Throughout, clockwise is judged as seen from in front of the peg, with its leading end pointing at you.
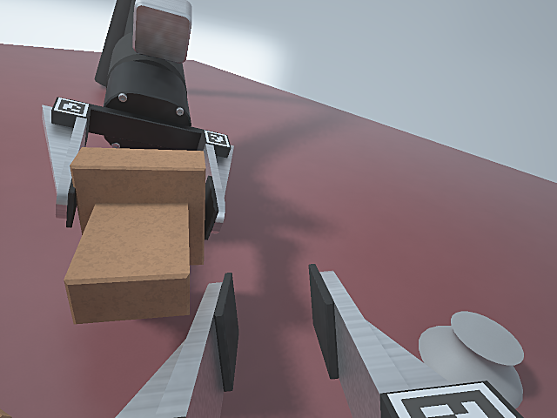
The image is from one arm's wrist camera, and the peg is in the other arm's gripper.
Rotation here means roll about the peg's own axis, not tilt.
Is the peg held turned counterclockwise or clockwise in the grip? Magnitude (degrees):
counterclockwise, 12 degrees
